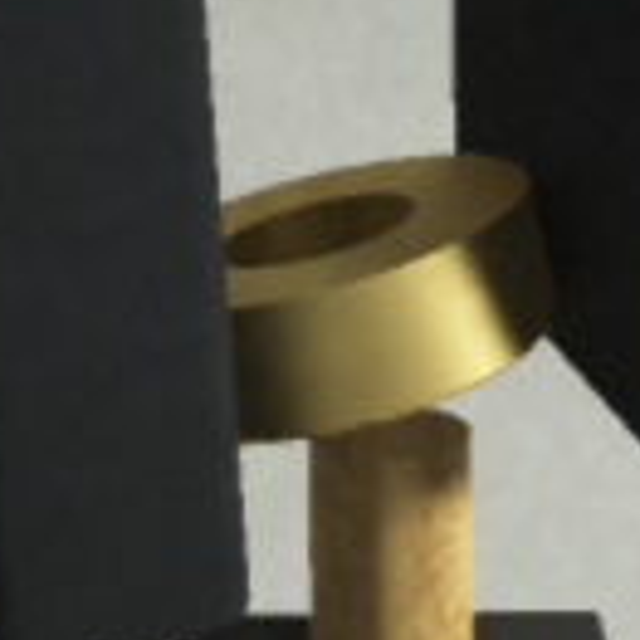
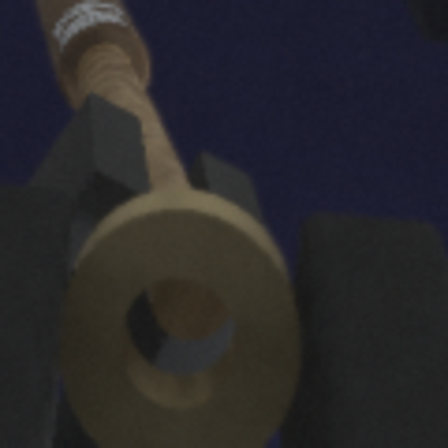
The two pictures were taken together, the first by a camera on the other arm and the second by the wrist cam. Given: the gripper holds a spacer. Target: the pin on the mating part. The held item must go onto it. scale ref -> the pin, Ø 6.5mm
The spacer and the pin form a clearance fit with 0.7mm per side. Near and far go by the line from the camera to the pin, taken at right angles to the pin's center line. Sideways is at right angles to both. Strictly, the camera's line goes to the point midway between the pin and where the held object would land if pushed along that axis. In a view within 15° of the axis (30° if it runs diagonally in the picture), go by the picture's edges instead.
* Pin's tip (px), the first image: [389, 431]
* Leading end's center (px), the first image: [349, 360]
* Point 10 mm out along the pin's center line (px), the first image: [388, 184]
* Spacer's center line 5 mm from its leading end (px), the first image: [317, 239]
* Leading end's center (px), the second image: [180, 313]
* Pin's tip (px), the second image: [194, 294]
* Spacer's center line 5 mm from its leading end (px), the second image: [178, 339]
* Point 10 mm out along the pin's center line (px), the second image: [222, 365]
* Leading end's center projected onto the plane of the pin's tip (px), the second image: [173, 292]
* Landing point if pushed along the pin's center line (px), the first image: [350, 436]
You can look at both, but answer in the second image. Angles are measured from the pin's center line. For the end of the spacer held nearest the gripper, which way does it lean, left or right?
left
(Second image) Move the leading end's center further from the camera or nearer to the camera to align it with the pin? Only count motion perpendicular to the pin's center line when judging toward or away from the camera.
Further
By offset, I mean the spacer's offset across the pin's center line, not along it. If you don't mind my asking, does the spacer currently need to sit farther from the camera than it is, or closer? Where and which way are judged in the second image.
farther
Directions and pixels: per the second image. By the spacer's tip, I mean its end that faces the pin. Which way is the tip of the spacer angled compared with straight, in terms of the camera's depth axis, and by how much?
Away from the camera, 11°
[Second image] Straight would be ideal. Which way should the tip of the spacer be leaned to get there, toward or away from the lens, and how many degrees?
Toward the lens, 11°
